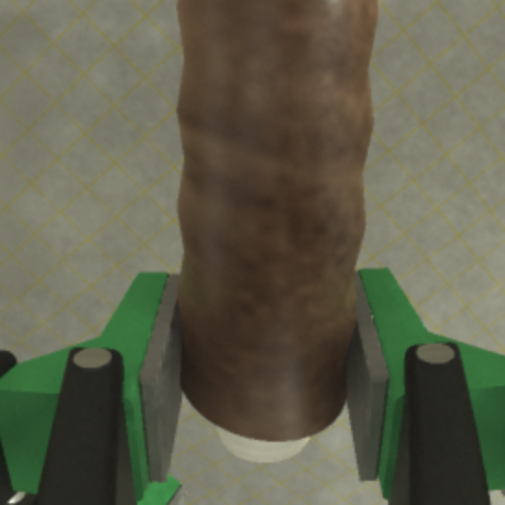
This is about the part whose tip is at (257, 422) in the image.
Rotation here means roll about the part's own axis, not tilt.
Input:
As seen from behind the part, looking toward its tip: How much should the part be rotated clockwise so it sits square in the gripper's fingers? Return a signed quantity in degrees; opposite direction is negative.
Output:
+17

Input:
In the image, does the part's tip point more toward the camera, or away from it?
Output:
away
